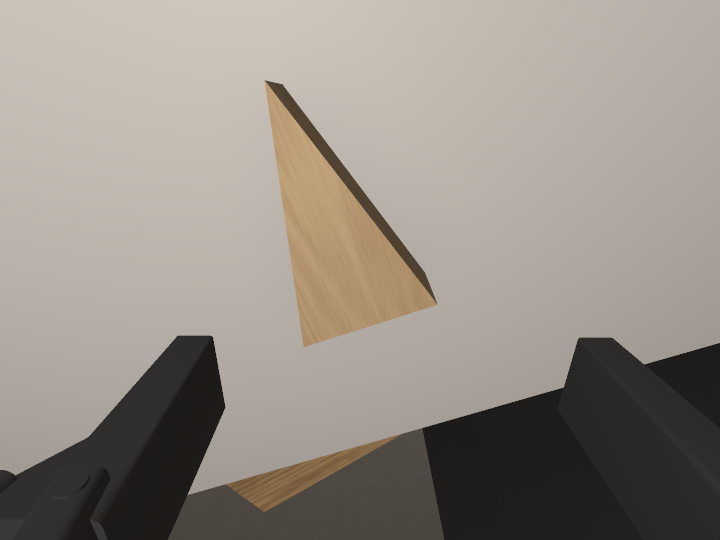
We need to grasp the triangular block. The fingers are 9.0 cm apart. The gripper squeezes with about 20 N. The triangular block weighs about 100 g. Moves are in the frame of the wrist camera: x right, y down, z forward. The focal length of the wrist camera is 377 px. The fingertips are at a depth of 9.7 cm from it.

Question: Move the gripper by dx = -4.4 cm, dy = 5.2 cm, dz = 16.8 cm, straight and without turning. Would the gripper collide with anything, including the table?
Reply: Yes

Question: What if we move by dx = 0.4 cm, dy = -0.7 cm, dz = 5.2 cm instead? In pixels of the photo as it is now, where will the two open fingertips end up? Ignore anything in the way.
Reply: (278, 318) and (505, 320)

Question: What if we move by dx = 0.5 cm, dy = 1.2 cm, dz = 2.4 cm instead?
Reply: (261, 390) and (541, 391)
